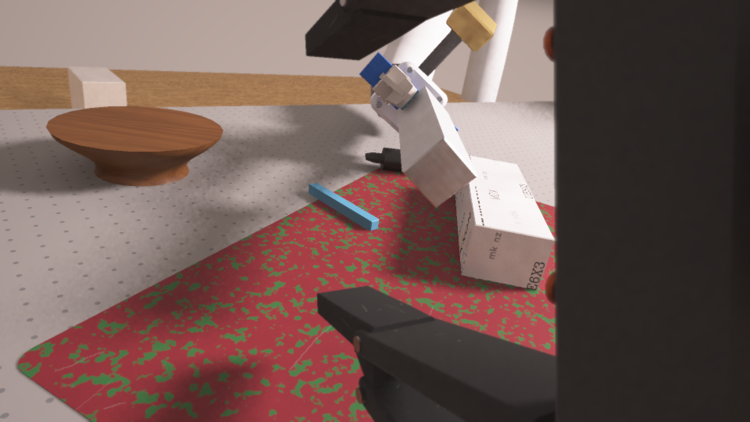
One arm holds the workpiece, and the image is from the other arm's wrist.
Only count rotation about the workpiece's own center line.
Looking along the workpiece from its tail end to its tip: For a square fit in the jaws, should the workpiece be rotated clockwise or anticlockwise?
Clockwise
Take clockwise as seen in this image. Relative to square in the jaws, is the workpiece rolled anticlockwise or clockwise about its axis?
Clockwise
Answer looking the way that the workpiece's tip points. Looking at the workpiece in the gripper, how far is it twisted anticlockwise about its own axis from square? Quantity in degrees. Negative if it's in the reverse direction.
6
